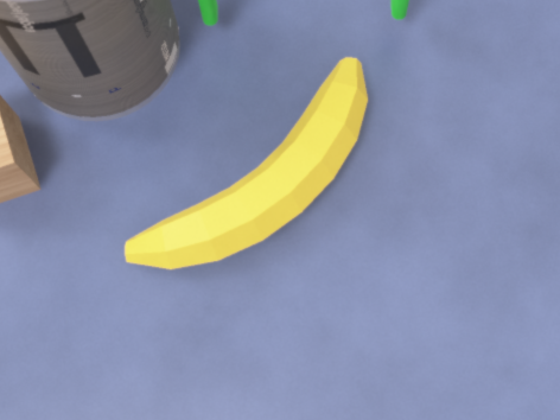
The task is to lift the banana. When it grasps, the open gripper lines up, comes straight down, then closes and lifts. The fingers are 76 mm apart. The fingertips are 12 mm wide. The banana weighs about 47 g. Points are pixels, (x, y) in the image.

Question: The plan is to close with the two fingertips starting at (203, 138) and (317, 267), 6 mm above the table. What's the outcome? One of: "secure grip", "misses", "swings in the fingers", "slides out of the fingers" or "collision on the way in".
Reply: secure grip
